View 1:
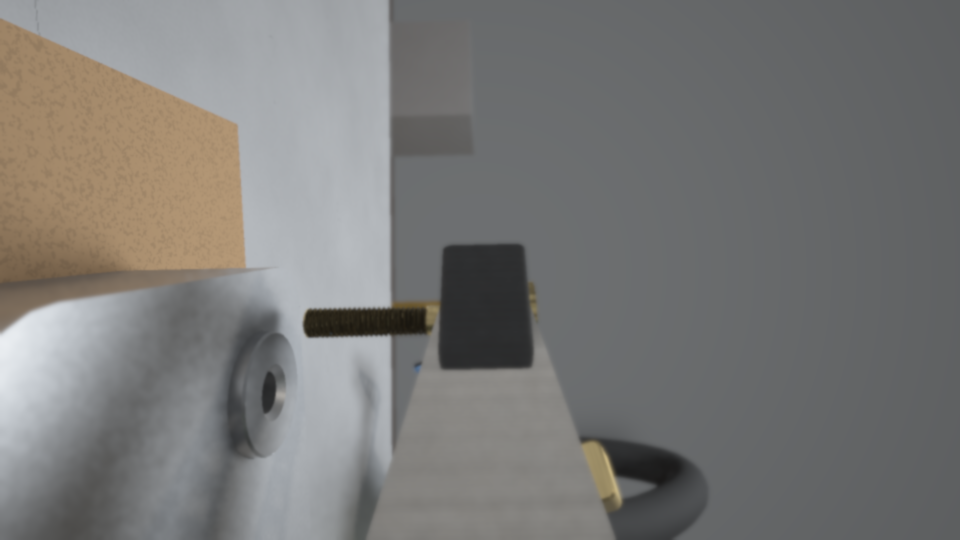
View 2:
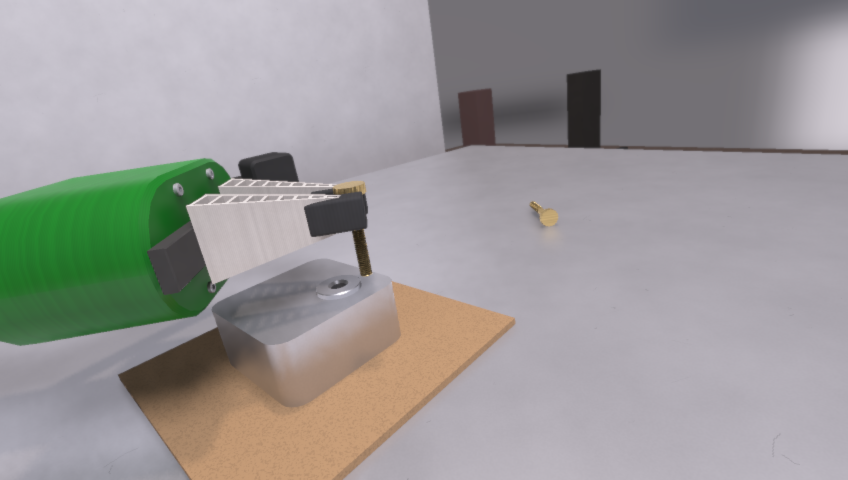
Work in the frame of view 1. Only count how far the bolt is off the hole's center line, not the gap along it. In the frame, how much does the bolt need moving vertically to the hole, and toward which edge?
13 mm, toward the bottom edge
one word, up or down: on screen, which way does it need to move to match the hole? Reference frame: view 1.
down
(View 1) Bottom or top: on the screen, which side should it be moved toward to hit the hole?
bottom
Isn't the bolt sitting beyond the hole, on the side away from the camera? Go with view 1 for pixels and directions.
Yes
